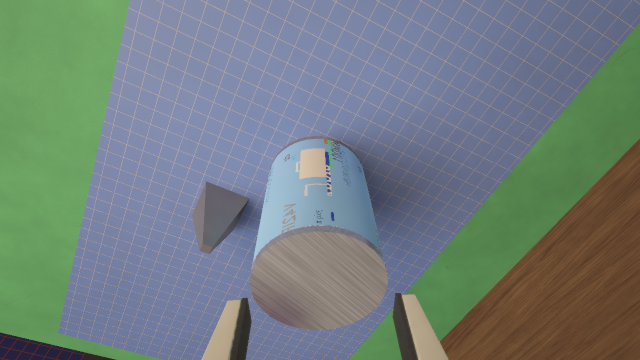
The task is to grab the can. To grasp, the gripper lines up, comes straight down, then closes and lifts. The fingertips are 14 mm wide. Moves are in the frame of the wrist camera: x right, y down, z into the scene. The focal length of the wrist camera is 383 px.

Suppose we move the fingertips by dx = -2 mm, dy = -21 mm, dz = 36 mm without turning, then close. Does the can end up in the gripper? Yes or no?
No

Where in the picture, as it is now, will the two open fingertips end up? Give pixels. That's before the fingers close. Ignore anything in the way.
(259, 241) and (375, 237)

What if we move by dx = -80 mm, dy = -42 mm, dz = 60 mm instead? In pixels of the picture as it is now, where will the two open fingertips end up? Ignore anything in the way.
(123, 195) and (226, 192)

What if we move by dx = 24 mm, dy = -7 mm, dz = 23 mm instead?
(312, 276) and (436, 272)

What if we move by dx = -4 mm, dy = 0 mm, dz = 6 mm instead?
(242, 303) and (380, 299)

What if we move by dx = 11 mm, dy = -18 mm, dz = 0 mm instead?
(279, 261) and (422, 257)

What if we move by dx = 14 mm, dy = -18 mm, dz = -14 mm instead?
(282, 272) and (441, 267)

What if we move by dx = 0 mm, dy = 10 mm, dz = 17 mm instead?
(256, 319) and (386, 315)
